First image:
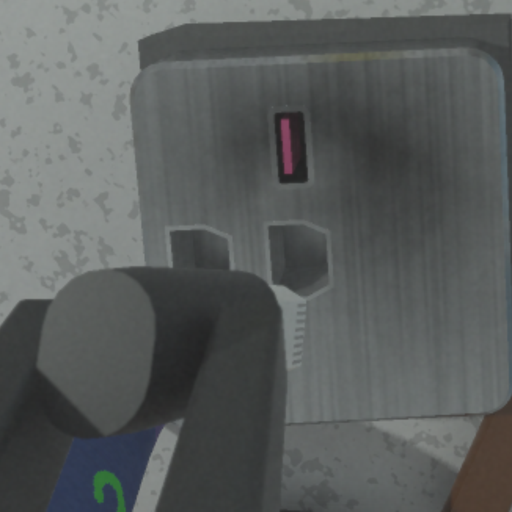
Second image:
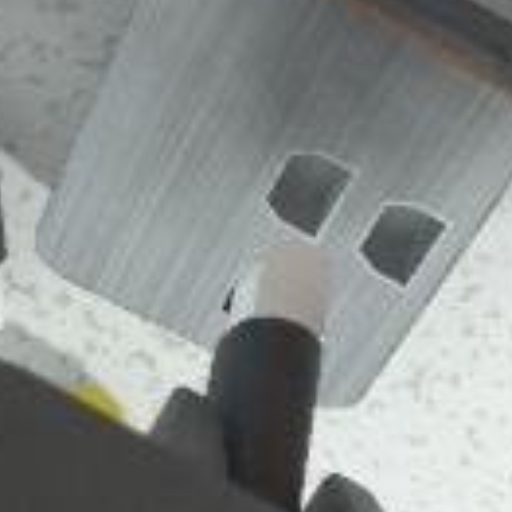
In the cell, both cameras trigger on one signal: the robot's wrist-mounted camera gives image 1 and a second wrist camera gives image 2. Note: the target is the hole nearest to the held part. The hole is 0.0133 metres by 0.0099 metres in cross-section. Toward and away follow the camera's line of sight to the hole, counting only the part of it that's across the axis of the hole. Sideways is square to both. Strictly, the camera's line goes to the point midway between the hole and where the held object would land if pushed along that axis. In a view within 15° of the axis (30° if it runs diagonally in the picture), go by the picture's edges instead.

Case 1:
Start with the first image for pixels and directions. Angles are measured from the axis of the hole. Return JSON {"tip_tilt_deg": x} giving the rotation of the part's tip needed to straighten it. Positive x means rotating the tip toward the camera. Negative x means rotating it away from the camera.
{"tip_tilt_deg": 18}
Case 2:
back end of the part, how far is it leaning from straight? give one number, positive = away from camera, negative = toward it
-18°
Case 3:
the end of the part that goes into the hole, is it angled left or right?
right
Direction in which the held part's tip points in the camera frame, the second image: [0.16, -0.89, 0.42]
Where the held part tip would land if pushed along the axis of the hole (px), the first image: [298, 260]
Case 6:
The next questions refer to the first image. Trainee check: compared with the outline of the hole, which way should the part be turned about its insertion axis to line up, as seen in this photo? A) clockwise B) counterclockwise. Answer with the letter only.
B
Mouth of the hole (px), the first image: [299, 260]
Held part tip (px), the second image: [283, 265]
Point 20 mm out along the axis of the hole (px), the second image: [289, 243]
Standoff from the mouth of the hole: 27.1 mm
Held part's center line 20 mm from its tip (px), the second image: [262, 387]
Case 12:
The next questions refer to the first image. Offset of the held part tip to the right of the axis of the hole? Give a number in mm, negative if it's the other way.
0.0
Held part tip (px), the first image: [273, 330]
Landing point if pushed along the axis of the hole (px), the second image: [306, 192]
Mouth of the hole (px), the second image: [306, 191]
